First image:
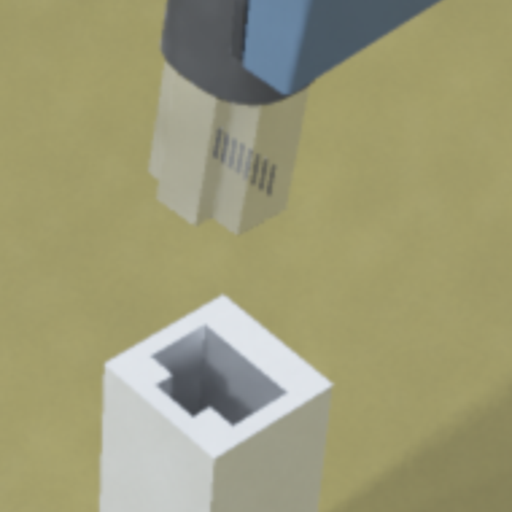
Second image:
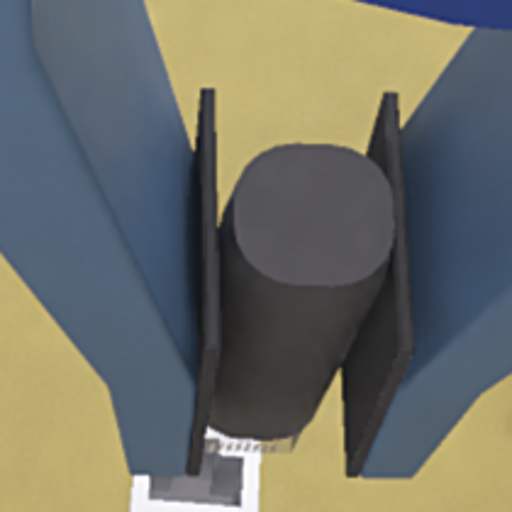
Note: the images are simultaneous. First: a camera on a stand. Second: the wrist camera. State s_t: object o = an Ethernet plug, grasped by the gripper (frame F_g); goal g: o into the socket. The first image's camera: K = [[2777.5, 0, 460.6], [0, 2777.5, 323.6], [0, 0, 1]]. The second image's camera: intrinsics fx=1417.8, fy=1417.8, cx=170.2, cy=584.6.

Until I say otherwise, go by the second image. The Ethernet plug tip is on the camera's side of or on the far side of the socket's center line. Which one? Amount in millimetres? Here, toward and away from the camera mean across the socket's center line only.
Camera's side, 0.9 mm
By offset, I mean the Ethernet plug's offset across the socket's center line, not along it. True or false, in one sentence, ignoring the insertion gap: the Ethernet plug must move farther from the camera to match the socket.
True, it must move farther from the camera.
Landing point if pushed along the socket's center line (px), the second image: [223, 490]
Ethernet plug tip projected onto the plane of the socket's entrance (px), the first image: [206, 347]
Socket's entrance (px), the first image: [218, 374]
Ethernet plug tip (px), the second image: [240, 425]
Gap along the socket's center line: 20.5 mm
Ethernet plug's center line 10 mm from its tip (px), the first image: [231, 106]
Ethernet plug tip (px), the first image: [216, 193]
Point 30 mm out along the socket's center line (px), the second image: [218, 374]
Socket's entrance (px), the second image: [196, 477]
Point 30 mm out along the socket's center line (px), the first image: [236, 141]
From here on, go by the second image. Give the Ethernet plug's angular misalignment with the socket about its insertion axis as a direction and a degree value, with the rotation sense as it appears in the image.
anticlockwise 4.1 deg
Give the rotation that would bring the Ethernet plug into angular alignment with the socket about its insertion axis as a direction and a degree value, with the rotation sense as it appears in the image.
clockwise 4.1 deg
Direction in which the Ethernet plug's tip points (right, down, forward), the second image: [-0.06, 0.19, 0.98]
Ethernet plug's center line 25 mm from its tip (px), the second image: [267, 348]
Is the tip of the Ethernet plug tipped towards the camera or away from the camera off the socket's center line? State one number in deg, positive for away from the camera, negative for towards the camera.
+6.5
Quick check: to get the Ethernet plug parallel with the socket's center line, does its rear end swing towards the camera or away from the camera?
Away
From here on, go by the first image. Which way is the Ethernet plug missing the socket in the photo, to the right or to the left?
It's missing it to the left.
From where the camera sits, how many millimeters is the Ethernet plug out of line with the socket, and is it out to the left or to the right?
1.4 mm, to the left
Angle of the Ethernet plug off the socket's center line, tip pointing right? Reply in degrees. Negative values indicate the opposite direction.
-4.6
